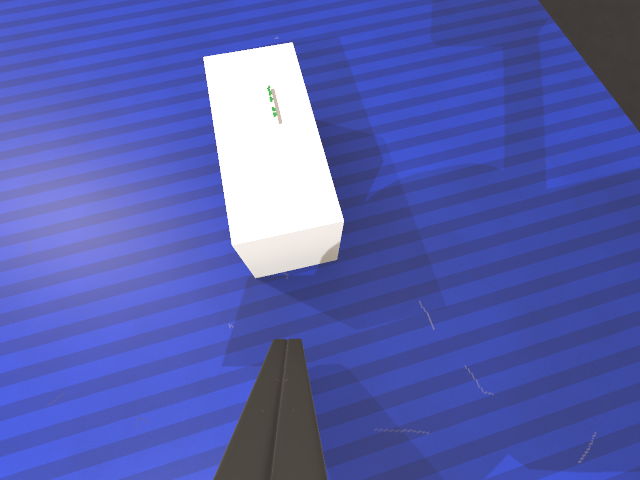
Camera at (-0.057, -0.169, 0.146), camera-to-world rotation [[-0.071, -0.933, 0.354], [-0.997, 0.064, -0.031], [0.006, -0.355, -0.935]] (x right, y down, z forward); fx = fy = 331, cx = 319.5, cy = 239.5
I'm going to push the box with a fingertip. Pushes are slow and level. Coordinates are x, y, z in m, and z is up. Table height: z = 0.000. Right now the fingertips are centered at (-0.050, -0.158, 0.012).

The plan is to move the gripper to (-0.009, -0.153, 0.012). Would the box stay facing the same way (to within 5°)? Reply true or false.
true

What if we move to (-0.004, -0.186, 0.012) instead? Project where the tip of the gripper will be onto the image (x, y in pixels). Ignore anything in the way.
(348, 233)
